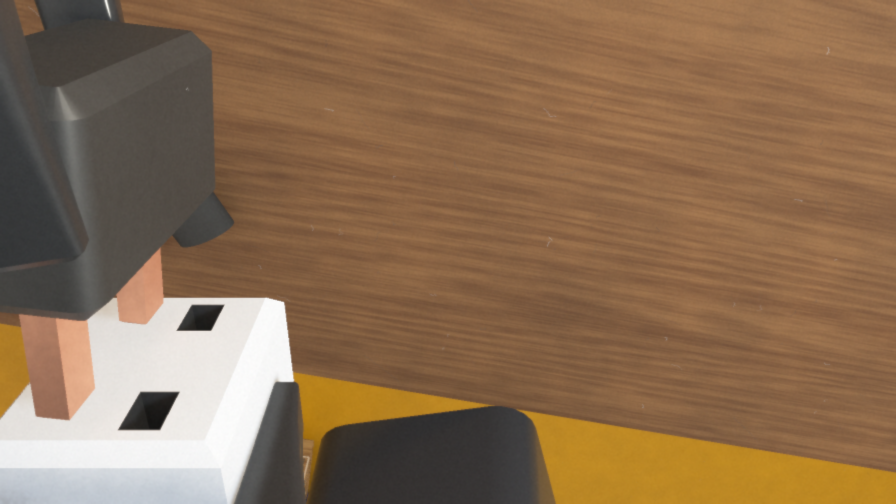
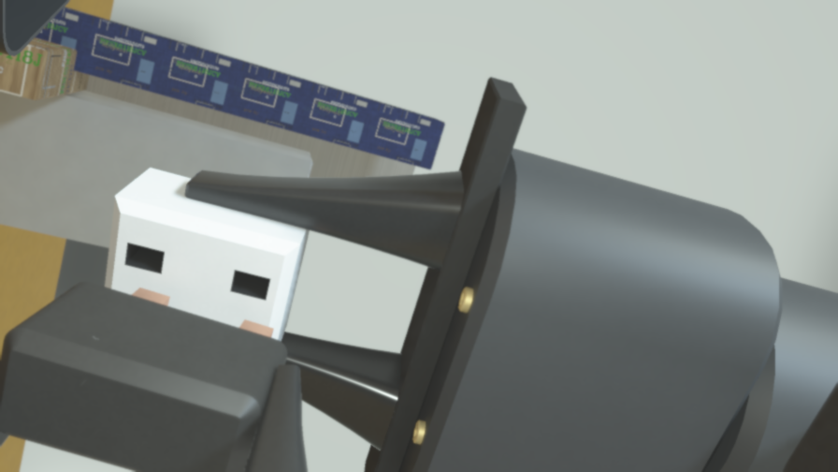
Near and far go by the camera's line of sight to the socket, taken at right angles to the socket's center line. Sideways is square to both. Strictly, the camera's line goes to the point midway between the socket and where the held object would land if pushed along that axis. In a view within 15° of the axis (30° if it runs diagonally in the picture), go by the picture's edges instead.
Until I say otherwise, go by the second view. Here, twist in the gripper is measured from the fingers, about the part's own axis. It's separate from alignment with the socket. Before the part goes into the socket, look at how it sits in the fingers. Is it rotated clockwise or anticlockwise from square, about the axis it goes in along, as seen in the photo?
It's rotated clockwise from square.
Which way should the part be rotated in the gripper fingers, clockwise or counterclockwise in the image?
Counterclockwise
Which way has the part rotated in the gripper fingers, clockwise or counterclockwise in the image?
Clockwise
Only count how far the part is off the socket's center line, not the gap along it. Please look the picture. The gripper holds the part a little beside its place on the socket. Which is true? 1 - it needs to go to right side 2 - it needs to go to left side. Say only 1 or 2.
2
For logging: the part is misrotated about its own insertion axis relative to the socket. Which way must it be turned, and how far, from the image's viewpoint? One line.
counterclockwise 2 degrees
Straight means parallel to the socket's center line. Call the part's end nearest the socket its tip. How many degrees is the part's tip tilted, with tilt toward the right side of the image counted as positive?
4°
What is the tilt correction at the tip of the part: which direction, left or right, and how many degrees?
Left, 4°
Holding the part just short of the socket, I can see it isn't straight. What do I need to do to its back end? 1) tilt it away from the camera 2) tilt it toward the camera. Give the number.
1
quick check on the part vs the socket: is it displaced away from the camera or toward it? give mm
away from the camera, 5.7 mm
